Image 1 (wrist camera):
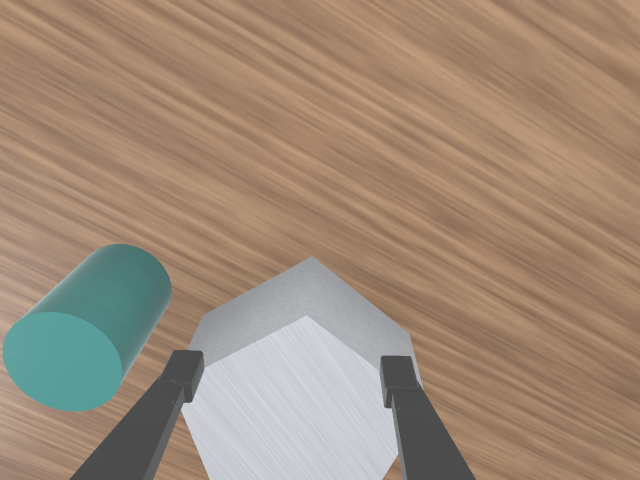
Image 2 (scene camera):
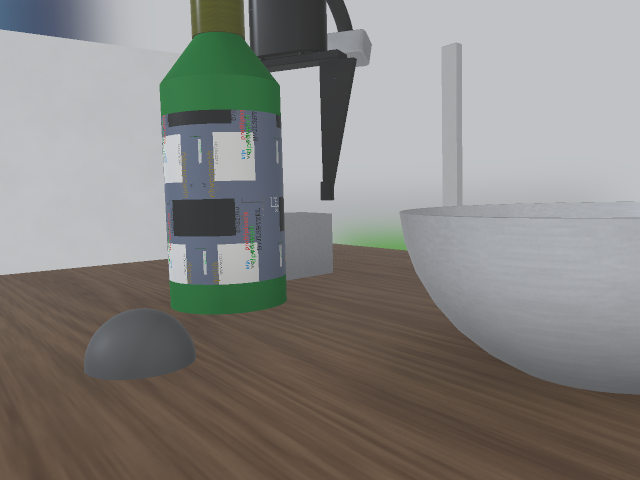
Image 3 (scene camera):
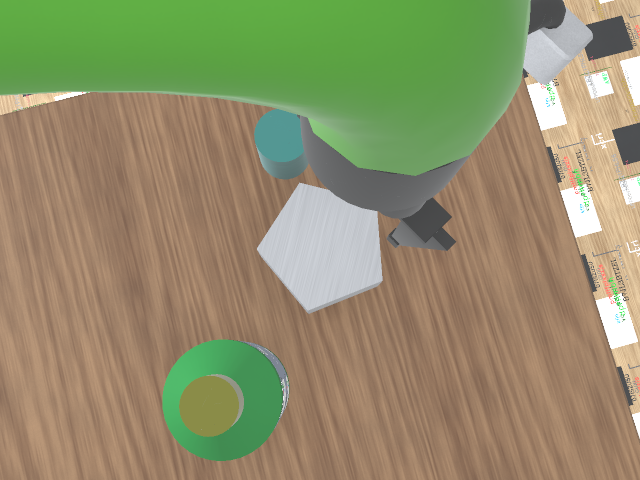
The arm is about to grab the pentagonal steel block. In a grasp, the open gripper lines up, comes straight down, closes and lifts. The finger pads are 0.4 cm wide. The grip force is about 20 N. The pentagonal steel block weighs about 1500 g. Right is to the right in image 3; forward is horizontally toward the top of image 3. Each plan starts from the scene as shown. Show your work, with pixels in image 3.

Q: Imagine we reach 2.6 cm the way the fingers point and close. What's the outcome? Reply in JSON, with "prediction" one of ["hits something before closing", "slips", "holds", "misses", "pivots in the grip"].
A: Open fingertips: (332, 186) and (386, 240)
Their height above the table: 2.7 cm
Way in: clear.
The fingers overlap it by 1.7 cm from their tips.
They meet a corner or a slope.
That's too steep for friction to hold.
Answer: {"prediction": "slips"}

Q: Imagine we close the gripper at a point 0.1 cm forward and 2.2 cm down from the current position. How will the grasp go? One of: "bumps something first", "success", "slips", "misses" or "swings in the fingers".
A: Open fingertips: (332, 183) and (386, 237)
Their height above the table: 3.0 cm
Way in: clear.
The fingers overlap it by 1.3 cm from their tips.
They meet a corner or a slope.
That's too steep for friction to hold.
Answer: slips
